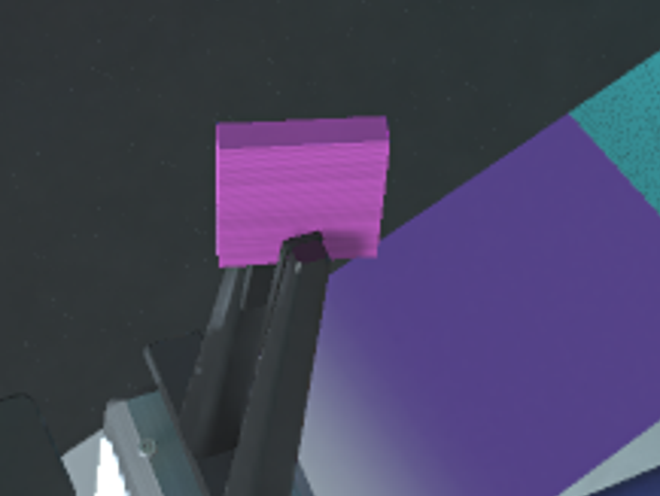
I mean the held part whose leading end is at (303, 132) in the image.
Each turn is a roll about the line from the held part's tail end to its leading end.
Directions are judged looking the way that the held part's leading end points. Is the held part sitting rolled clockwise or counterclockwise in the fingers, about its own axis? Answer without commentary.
counterclockwise
